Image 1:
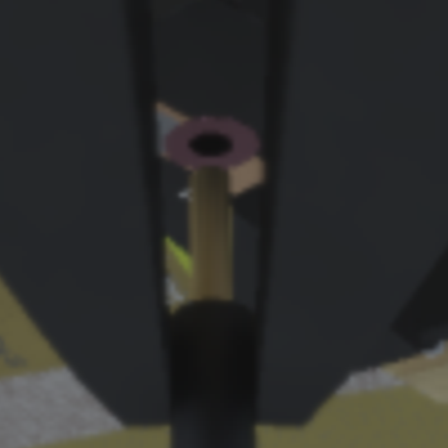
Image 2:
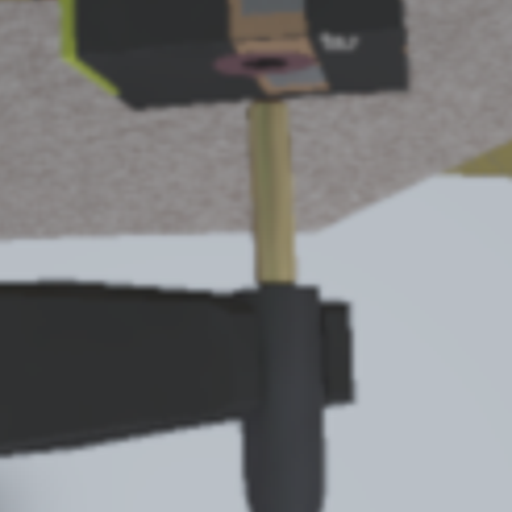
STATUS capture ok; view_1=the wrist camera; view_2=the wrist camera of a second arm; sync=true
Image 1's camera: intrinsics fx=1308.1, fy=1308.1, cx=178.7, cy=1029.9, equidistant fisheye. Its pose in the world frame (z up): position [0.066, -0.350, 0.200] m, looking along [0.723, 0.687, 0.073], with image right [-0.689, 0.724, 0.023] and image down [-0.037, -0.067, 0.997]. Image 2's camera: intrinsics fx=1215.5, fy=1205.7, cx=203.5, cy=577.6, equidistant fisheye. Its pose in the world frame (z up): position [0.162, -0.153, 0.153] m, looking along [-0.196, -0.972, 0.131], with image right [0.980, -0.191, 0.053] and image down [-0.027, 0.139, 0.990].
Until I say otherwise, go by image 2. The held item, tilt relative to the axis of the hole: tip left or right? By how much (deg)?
0 degrees
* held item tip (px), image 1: (211, 172)
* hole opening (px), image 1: (211, 144)
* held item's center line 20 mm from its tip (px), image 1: (212, 336)
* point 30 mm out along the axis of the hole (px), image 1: (212, 392)
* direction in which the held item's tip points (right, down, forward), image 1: [0.00, -1.00, -0.03]
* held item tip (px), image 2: (267, 101)
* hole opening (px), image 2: (265, 63)
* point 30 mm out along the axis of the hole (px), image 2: (280, 374)
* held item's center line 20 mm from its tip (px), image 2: (277, 309)
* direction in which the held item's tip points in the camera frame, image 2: [-0.05, -0.98, -0.18]
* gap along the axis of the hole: 4 mm
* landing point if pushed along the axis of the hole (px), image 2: (265, 63)
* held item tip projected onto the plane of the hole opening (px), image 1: (211, 144)
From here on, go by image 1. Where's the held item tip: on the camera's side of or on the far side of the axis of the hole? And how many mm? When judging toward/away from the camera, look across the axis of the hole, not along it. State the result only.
0 mm
